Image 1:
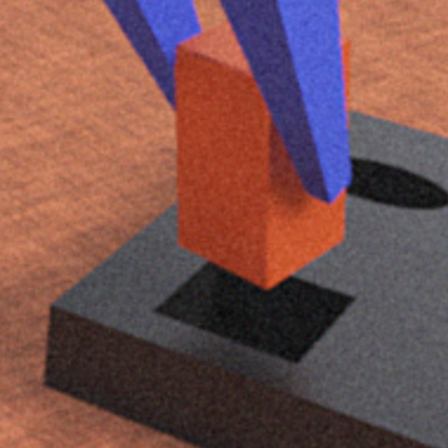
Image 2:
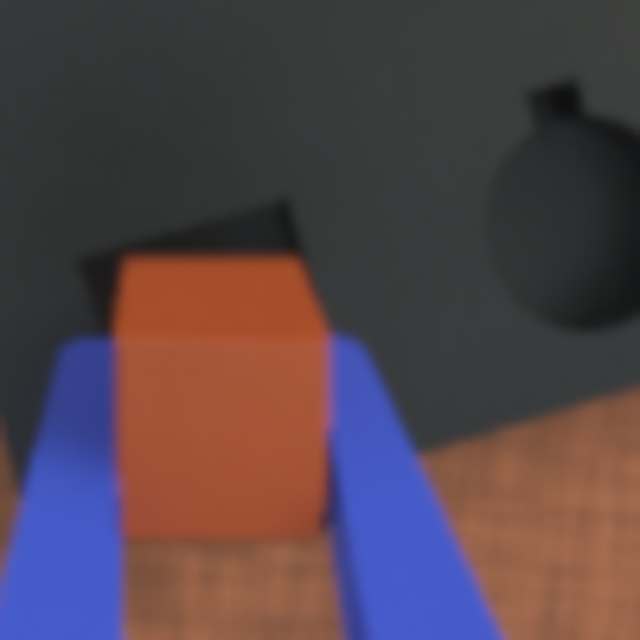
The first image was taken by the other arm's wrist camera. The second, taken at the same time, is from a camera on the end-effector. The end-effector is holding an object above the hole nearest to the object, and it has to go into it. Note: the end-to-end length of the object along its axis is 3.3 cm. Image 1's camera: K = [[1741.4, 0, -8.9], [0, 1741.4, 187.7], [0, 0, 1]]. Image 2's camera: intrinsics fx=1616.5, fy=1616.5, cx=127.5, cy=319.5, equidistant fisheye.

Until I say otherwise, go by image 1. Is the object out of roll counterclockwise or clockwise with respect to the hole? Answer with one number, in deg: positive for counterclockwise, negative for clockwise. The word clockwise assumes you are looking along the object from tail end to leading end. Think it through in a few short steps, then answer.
Across its leading end, its midline runs from [217, 223] to [306, 266]
Matched to the hole, that would run from [208, 230] to [314, 258]
So it's rolled about 16° clockwise
=> -16
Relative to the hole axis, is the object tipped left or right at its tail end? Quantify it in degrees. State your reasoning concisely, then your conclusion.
Leading end at [260, 244]
20 mm back along its center line: [261, 126]
If it were straight, that would be at [279, 121]
The difference has a component of 16.6 px left
At about 7.14 px/mm, that's 16.6 / 7.14 = 2.3 mm
Its tail end leans asin(2.3 / 20) = 7° that way, so its leading end points right
=> 7 deg left
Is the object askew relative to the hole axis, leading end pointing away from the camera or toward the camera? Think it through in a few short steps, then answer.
If it were straight, the object would be seen about 62° from end-on
It's seen about 57° from end-on
Its tail end leans 62 - 57 = 5° toward the camera, so its leading end points away from the camera
=> Away
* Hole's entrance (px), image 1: [256, 304]
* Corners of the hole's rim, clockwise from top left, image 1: [151, 311], [219, 250], [357, 297], [297, 364]
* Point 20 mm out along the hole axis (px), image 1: [274, 186]
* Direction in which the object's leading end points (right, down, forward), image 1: [0.07, 0.85, 0.52]
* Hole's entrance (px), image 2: [213, 333]
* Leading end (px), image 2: [211, 342]
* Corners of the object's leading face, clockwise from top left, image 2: [125, 259], [297, 259], [294, 424], [126, 424]
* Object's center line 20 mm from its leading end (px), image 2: [217, 397]
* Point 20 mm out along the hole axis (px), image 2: [227, 352]
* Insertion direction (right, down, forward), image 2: [-0.01, -0.08, 1.00]
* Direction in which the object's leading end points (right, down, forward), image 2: [0.02, -0.22, 0.97]
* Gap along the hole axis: 10.0 mm
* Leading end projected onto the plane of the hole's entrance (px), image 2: [205, 333]
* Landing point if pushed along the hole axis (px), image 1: [251, 302]
